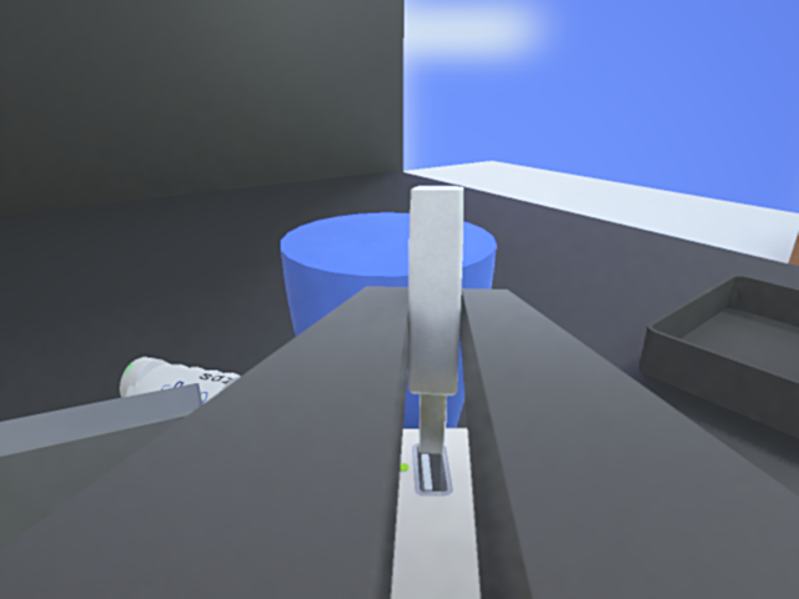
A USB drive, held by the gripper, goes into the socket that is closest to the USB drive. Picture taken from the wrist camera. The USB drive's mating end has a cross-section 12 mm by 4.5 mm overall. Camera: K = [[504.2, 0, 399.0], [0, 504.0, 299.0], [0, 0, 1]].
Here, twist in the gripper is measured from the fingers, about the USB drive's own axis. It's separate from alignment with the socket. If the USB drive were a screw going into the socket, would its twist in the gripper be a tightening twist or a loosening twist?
It would be a tightening twist of 4 degrees.
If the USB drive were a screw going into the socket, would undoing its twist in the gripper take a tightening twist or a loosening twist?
It would take a loosening twist of 4 degrees.
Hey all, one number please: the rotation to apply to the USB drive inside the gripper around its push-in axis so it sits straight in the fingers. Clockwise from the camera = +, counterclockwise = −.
-4°
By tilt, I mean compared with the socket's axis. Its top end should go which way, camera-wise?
Toward the camera.
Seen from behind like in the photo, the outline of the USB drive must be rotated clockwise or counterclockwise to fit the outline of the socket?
counterclockwise
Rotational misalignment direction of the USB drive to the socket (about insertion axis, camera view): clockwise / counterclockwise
clockwise
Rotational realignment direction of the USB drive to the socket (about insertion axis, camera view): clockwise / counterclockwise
counterclockwise
